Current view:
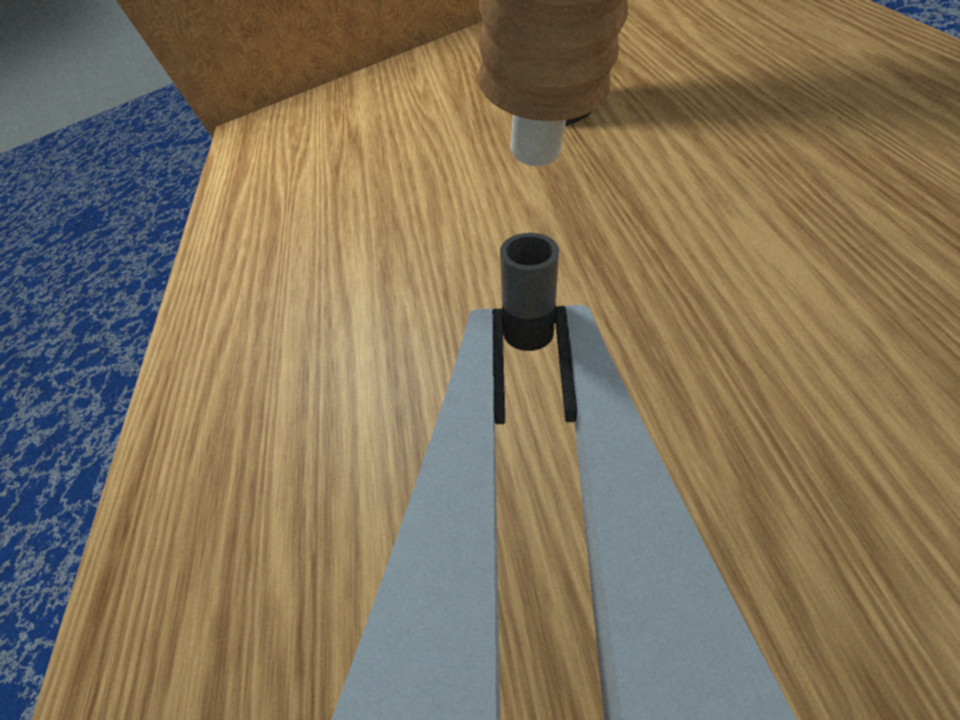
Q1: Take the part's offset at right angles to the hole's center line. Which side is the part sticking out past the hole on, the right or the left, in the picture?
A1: right
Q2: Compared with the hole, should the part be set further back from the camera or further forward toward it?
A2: Further back
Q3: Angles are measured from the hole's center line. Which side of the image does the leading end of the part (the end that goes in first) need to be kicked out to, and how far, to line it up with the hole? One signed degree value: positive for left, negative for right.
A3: -5°
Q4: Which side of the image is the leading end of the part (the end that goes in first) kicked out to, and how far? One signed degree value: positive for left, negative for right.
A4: 5°
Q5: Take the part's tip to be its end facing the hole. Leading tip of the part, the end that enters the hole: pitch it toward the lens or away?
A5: Toward the lens
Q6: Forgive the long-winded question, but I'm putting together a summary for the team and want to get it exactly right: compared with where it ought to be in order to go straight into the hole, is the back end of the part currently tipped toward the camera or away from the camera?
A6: Toward
